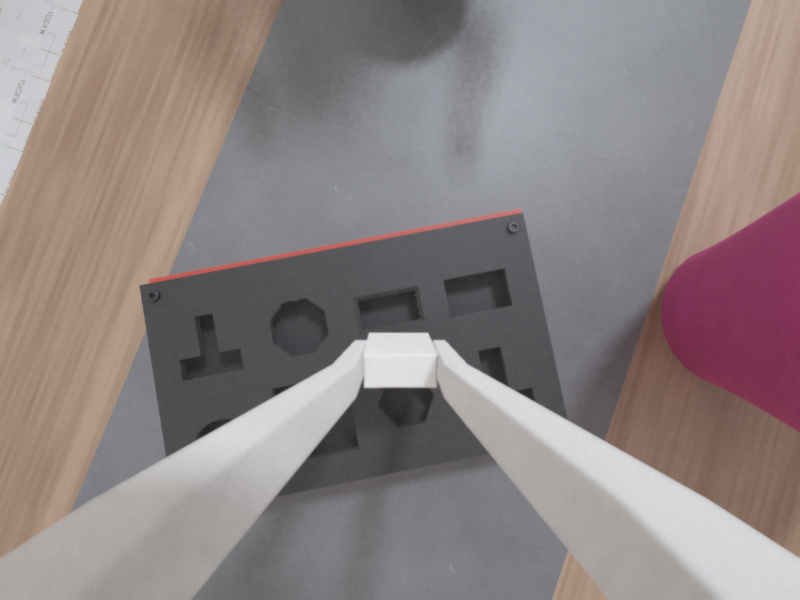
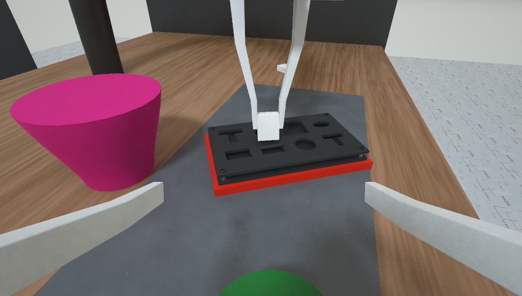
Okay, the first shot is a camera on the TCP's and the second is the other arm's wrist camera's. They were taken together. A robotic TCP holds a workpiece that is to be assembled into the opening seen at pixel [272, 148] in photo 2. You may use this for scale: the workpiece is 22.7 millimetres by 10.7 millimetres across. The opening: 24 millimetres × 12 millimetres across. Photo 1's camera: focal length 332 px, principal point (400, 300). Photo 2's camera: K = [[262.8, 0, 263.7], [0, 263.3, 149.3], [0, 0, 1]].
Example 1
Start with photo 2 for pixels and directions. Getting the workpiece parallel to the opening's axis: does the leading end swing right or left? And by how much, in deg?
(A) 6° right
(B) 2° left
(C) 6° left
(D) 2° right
B
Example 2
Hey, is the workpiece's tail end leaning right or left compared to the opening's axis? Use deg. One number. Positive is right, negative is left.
-2
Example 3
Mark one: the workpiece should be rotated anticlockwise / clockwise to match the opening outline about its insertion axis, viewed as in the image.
anticlockwise
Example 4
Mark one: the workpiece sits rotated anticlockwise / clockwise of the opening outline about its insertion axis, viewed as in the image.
clockwise
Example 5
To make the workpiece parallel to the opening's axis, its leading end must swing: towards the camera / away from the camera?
Away
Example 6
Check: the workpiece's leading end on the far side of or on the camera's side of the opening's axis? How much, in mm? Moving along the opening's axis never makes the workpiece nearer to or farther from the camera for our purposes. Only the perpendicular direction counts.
13.6 mm to the far side
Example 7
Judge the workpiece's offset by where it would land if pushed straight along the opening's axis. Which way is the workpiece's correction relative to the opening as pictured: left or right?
Right
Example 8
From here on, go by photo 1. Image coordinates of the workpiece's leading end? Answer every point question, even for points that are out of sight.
(398, 345)
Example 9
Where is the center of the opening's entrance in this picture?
(388, 310)
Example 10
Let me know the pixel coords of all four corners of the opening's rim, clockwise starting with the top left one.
(357, 301), (415, 289), (420, 318), (362, 330)
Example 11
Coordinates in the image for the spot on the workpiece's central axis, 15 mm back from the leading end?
(399, 357)
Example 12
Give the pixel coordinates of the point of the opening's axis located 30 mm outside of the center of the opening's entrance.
(386, 308)
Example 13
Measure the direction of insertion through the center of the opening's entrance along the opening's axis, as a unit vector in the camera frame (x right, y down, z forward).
[-0.01, 0.05, 1.00]
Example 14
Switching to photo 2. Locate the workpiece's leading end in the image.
(268, 138)
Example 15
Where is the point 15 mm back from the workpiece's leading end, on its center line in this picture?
(267, 125)
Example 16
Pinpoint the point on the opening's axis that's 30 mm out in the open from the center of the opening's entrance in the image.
(273, 123)
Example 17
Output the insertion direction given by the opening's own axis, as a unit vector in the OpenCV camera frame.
[-0.01, 0.83, 0.56]
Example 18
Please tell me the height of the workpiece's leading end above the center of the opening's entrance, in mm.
3.6
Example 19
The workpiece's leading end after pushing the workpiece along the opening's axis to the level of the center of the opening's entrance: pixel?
(268, 141)
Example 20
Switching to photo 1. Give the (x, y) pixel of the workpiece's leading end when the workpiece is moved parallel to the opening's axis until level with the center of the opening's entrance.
(398, 345)
